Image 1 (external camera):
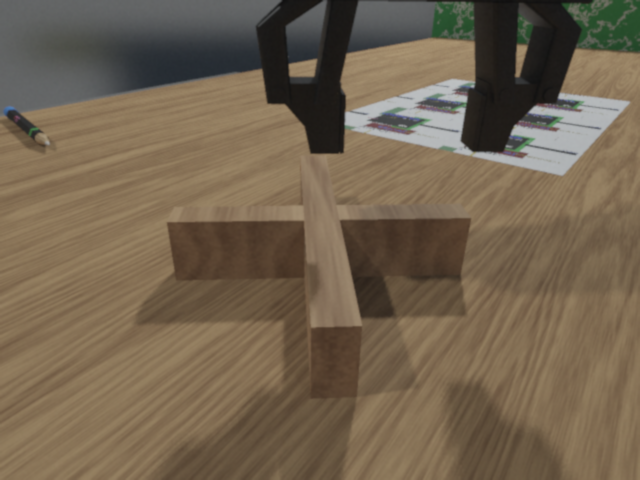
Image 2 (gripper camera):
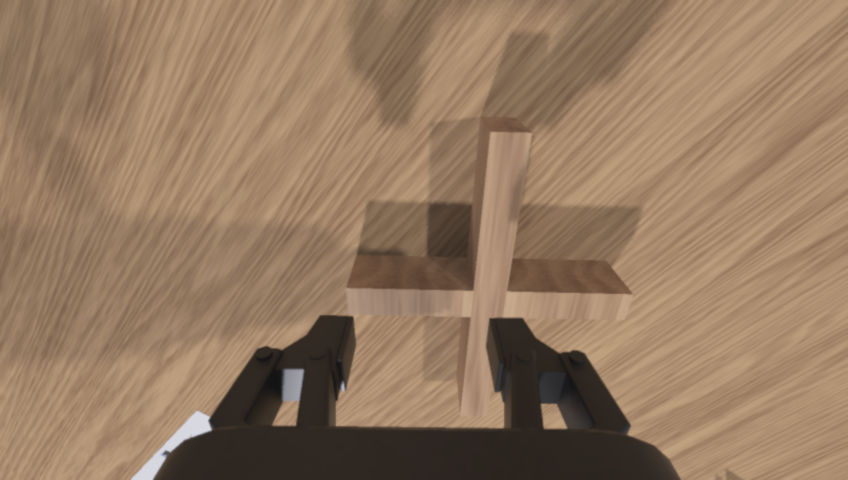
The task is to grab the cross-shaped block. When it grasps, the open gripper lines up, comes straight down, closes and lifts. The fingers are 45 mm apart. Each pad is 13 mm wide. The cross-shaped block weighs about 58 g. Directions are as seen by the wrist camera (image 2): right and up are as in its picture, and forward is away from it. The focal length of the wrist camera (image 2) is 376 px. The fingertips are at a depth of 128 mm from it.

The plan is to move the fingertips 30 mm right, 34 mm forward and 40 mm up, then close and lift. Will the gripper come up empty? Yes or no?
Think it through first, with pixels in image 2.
Open fingertips: (439, 219) and (543, 220)
Their height above the table: 10 mm
Way in: clear.
The fingers overlap it by 17 mm from their tips.
Width at the pads: 13 mm
Once gripped, the pads press on it head-on.
Weight: about 58 g
Center of mass: (484, 286), 32 mm horizontally from the middle of where it's gripped
The pads can hold that.
Answer: No

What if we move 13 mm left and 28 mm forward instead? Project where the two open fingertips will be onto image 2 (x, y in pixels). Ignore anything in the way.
(337, 314) and (445, 315)

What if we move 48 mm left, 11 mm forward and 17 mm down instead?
(232, 370) and (353, 371)
